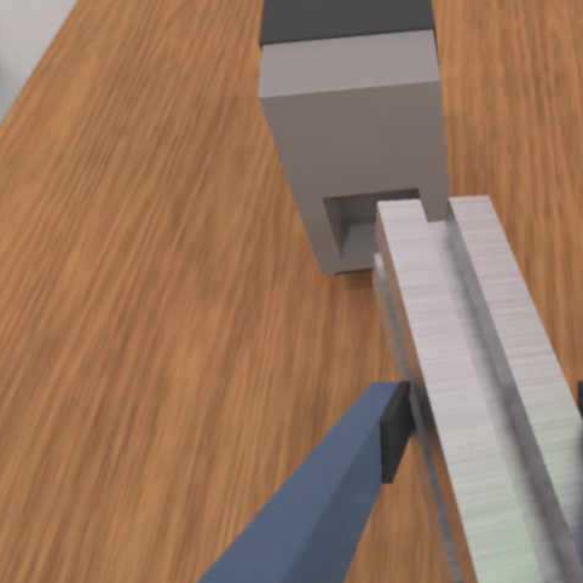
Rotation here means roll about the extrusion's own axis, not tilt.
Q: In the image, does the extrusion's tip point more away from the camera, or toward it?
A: Away
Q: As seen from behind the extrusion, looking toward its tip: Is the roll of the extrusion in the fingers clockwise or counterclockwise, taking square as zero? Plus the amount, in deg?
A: Clockwise, 11 degrees
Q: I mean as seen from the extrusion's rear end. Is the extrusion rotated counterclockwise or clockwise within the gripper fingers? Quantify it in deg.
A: Clockwise, 11 degrees
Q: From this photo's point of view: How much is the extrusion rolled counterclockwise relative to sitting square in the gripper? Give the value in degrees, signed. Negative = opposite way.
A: -11
